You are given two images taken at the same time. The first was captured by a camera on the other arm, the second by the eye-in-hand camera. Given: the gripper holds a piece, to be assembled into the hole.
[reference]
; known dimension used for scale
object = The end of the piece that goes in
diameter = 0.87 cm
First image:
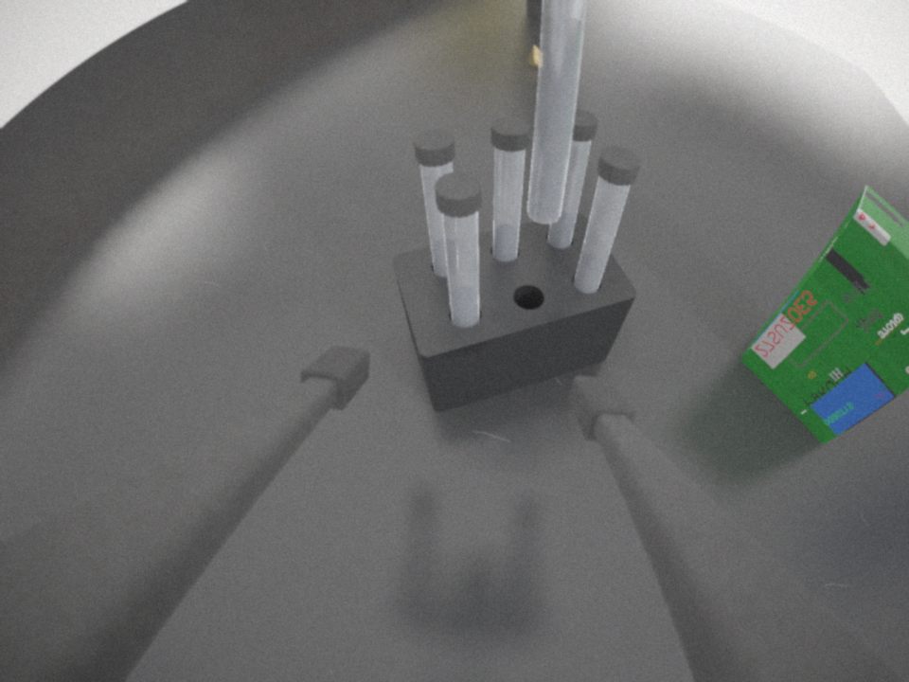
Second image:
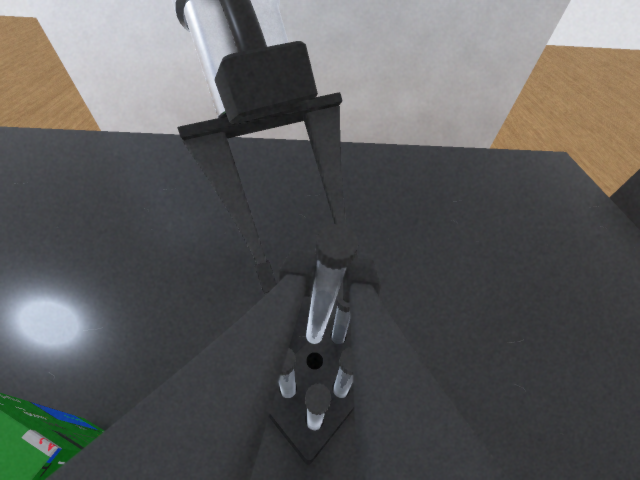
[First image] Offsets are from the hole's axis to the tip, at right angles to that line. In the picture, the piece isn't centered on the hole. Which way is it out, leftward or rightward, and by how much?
Rightward, 0.9 mm

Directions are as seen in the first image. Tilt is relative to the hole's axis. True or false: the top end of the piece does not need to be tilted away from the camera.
True

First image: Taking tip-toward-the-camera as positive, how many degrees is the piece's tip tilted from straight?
8 degrees

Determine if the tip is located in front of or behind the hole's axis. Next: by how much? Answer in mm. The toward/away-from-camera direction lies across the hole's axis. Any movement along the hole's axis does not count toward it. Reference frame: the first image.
1.3 mm in front

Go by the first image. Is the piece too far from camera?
No
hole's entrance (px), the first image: (528, 297)
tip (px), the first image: (543, 215)
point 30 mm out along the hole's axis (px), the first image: (538, 229)
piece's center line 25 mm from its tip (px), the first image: (553, 126)
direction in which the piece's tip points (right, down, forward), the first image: [0.02, 0.64, 0.77]
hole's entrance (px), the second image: (314, 360)
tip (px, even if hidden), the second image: (314, 335)
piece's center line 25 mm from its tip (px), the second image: (318, 320)
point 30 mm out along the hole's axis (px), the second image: (316, 342)
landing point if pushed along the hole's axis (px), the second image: (312, 359)
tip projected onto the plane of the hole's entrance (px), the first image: (531, 300)

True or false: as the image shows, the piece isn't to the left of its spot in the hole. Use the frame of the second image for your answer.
False

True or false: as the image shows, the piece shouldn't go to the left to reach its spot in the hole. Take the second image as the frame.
True
